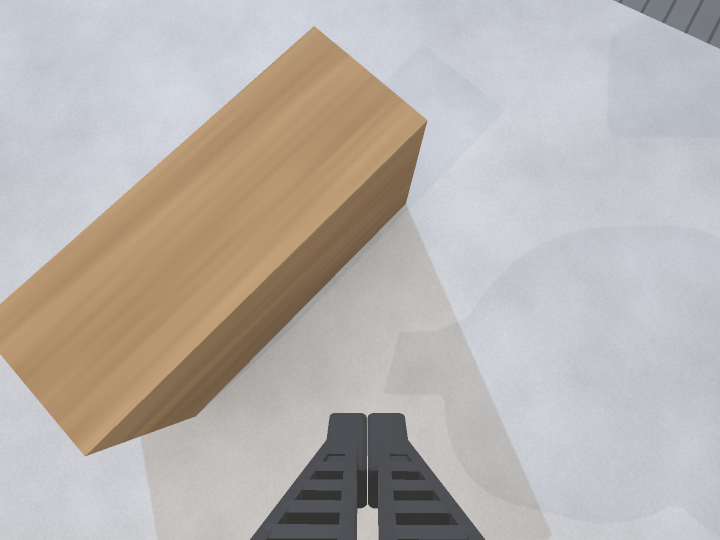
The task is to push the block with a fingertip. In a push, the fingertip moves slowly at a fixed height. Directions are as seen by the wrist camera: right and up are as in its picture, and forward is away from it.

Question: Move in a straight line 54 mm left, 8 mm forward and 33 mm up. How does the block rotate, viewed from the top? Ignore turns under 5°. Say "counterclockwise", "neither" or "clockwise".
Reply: clockwise

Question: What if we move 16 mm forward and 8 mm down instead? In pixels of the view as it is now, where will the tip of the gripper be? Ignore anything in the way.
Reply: [366, 436]
